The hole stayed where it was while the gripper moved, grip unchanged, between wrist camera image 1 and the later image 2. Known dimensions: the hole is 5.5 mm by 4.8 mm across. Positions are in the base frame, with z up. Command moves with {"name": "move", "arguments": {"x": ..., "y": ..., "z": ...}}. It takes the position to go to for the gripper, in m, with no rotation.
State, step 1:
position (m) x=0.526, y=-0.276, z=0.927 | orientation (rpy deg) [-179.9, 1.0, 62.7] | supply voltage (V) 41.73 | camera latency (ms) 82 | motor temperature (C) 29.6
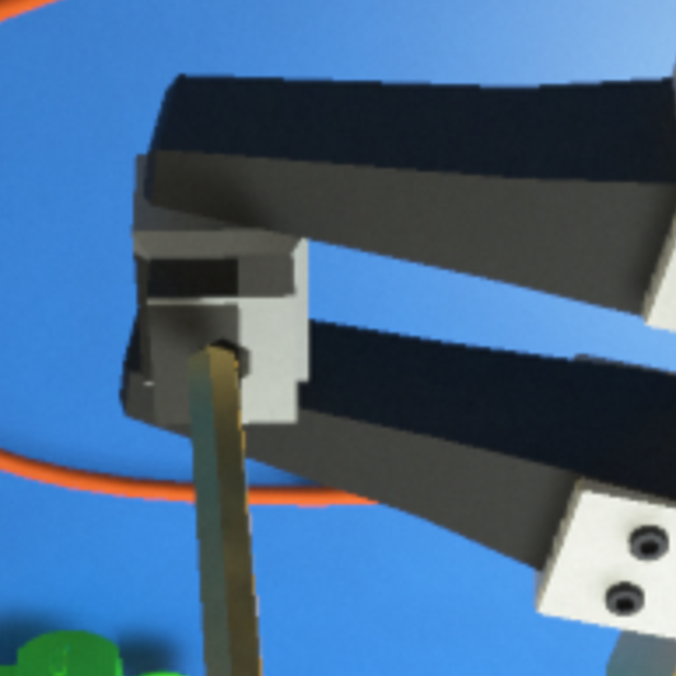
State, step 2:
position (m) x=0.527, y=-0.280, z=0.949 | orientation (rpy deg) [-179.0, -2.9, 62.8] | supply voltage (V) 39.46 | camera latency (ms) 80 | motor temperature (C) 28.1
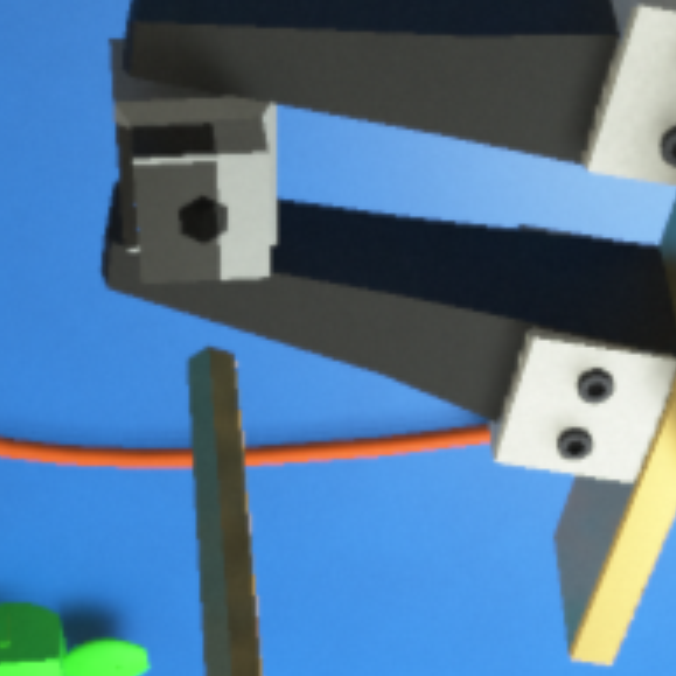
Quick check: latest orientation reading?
[-179.0, -2.9, 62.8]

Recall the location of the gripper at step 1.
x=0.526, y=-0.276, z=0.927

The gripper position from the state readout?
x=0.527, y=-0.280, z=0.949
